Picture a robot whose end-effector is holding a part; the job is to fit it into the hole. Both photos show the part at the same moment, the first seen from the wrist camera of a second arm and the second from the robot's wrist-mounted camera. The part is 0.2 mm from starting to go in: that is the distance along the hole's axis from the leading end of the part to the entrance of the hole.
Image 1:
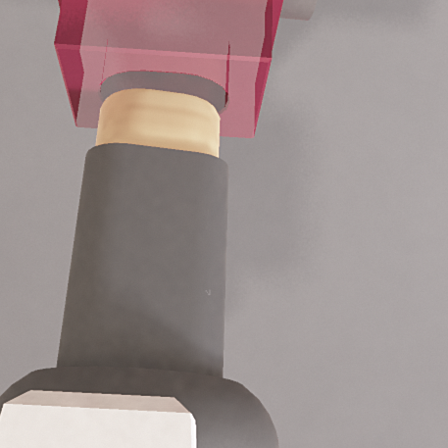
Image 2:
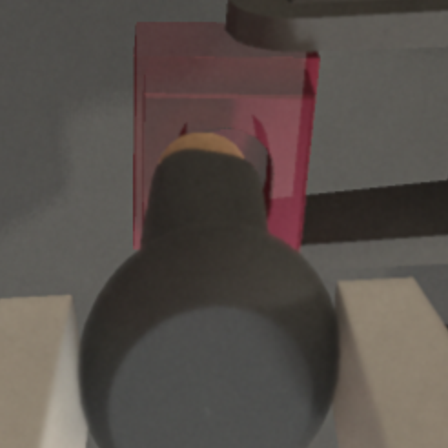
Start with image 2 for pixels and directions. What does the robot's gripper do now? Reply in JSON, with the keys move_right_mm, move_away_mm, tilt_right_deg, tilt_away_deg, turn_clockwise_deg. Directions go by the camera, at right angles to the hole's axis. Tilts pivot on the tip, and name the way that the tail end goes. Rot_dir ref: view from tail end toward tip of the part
{"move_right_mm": 3.4, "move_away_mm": 0.8, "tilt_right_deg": 0, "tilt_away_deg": -1, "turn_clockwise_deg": -9}
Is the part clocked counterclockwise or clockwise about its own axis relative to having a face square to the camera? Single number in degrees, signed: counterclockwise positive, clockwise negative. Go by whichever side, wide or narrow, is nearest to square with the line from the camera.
-14
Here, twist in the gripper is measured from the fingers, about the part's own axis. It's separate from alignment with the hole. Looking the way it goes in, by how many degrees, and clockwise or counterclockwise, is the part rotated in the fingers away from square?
It's rotated 14° clockwise away from square.
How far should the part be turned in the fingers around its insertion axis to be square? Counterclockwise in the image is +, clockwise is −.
14°
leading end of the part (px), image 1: (160, 111)
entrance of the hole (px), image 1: (163, 97)
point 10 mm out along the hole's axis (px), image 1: (157, 167)
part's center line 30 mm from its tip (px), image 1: (141, 339)
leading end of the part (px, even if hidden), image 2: (197, 187)
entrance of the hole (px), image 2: (223, 190)
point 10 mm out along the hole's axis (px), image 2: (227, 225)
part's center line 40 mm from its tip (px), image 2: (206, 362)
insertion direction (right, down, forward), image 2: [0.03, -0.60, 0.80]
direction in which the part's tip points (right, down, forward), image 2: [0.02, -0.60, 0.80]
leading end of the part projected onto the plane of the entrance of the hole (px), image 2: (197, 186)
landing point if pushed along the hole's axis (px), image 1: (161, 110)
